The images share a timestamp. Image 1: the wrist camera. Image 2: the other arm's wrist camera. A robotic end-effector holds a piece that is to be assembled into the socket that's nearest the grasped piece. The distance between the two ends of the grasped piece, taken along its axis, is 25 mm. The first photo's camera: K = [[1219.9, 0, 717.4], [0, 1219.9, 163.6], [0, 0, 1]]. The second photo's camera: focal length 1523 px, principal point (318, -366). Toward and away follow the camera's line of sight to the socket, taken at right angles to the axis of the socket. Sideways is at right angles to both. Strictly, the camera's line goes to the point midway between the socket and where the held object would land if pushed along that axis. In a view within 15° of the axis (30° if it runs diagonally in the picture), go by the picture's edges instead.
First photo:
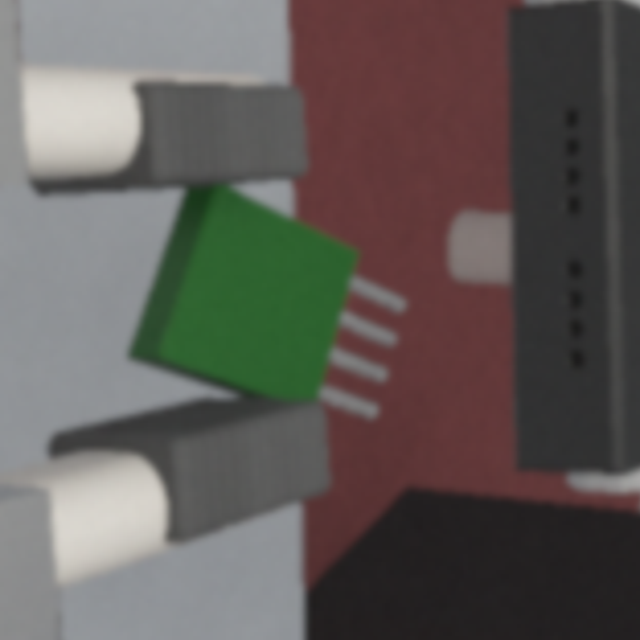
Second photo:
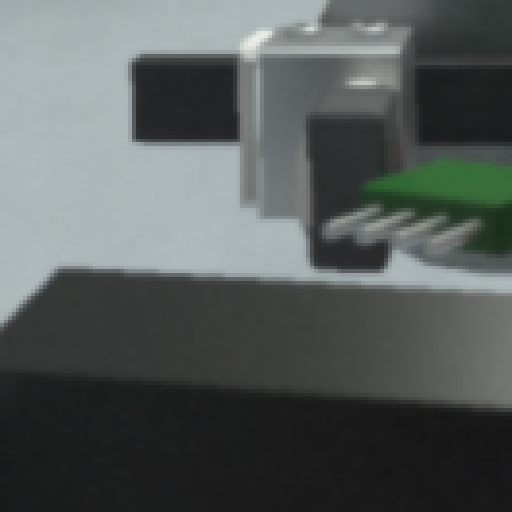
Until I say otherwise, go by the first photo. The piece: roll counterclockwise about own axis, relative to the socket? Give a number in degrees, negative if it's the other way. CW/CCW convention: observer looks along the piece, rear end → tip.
-1

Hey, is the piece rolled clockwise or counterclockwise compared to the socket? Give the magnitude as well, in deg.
1 deg clockwise
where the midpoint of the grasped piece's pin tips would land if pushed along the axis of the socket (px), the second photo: (289, 410)
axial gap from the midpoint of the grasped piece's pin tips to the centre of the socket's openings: 30 mm
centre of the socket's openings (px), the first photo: (574, 314)
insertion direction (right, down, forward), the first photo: [0.39, 0.07, 0.92]
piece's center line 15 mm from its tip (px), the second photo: (463, 207)
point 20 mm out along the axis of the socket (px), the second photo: (386, 245)
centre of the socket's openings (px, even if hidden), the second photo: (328, 360)
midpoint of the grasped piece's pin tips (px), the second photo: (378, 239)

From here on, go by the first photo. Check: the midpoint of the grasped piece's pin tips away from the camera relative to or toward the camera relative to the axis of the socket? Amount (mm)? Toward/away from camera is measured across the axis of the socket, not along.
4 mm away
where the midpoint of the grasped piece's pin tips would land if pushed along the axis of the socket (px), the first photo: (548, 339)
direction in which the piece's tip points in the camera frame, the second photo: [-0.57, -0.12, -0.81]

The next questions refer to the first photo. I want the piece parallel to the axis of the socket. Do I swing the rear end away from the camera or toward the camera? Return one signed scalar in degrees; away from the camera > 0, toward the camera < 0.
-7
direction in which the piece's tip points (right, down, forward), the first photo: [0.49, 0.41, 0.77]
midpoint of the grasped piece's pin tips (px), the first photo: (386, 357)

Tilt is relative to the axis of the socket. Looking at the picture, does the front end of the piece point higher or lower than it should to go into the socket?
lower

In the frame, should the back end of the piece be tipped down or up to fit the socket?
down
